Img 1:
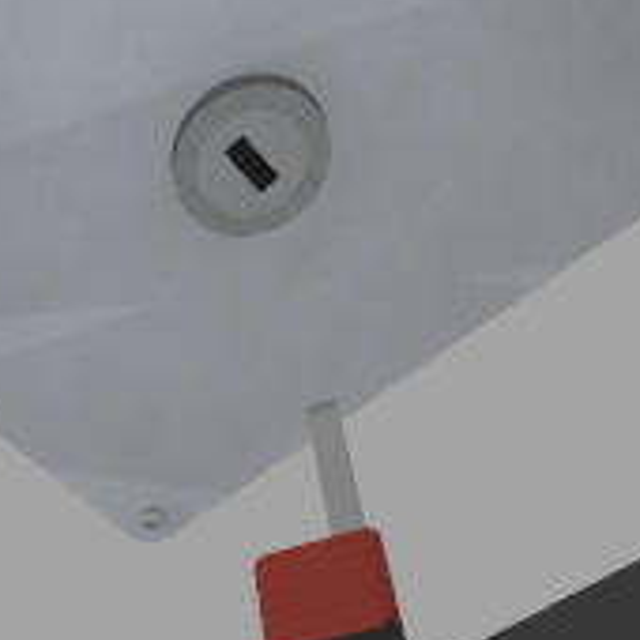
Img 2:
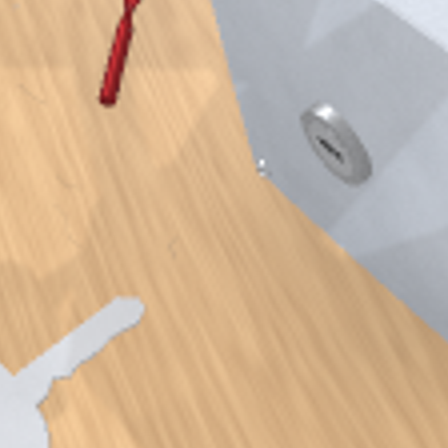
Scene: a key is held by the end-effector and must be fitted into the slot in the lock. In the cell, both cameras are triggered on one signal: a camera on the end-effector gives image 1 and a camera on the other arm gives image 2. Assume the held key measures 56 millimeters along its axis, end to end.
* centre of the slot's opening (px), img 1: [251, 164]
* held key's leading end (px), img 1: [322, 411]
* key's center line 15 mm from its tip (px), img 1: [345, 520]
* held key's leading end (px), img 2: [141, 303]
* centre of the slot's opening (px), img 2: [330, 149]
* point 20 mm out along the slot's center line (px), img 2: [254, 207]
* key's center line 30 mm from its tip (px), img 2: [18, 397]
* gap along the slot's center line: 49.2 mm
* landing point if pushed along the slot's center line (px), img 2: [333, 157]
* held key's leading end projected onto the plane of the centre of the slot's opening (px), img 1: [266, 148]
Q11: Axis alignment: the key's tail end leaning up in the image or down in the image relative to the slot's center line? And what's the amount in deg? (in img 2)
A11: 0°
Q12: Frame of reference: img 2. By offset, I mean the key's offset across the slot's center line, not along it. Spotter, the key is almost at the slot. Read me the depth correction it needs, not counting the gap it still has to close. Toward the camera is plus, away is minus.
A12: +1.9 mm
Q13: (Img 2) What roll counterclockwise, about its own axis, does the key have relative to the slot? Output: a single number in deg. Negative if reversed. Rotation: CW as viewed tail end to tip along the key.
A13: -23
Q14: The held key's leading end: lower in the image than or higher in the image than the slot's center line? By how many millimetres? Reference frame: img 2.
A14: lower, 1.6 mm
